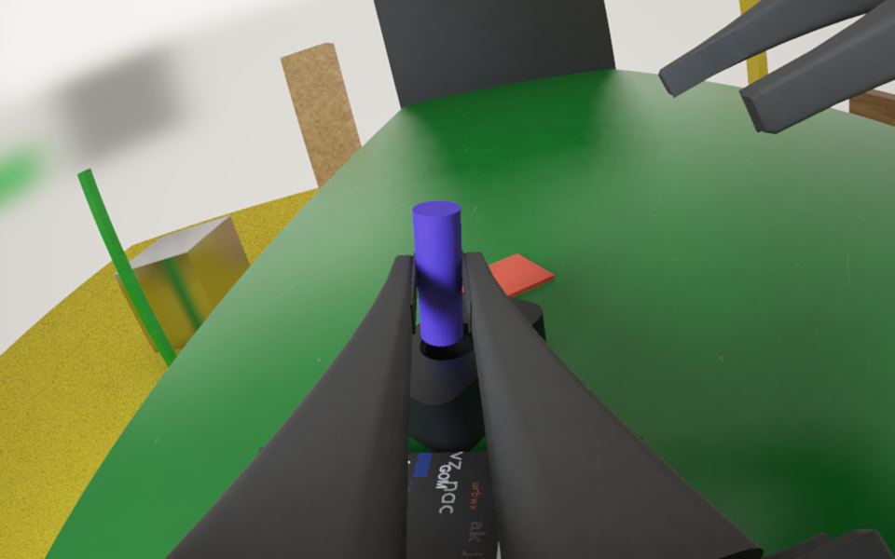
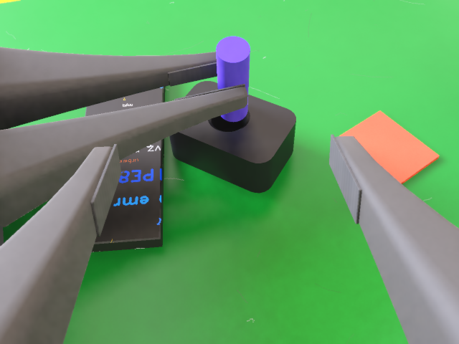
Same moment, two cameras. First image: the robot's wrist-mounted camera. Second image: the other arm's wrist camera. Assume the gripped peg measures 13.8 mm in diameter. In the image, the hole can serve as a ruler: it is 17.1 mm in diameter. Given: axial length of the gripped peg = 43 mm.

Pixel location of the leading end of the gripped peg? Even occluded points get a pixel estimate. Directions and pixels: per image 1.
(442, 333)
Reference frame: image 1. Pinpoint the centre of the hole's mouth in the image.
(450, 340)
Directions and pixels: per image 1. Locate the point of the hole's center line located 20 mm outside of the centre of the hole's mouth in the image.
(435, 287)
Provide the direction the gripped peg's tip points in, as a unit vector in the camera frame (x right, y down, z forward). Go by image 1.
[0.03, 0.88, 0.47]
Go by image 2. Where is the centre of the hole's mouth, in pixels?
(228, 116)
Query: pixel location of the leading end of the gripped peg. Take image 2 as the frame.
(233, 109)
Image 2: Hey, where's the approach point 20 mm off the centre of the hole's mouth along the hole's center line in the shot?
(227, 84)
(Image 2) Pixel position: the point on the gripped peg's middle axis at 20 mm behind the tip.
(233, 84)
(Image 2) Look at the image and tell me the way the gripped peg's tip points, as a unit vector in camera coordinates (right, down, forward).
[0.00, 0.46, 0.89]
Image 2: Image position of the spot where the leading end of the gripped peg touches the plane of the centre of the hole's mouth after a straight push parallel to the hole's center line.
(233, 111)
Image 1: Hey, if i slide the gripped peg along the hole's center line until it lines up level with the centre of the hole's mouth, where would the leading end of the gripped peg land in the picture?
(443, 337)
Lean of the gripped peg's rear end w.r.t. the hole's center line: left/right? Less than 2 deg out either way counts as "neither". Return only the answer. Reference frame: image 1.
Right
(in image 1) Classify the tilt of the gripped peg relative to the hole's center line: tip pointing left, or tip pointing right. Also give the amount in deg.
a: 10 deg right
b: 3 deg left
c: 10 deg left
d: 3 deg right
c
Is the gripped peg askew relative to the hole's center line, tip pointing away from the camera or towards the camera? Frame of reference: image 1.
Away
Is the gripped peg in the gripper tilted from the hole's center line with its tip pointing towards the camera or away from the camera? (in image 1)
Away
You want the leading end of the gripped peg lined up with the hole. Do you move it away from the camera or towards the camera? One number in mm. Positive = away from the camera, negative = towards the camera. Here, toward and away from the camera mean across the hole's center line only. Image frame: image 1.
-3
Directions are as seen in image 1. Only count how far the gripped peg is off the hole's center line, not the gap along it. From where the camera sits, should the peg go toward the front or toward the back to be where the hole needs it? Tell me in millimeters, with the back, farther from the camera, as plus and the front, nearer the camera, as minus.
-3 mm
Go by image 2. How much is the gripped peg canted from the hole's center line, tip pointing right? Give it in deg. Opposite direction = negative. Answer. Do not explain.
-1
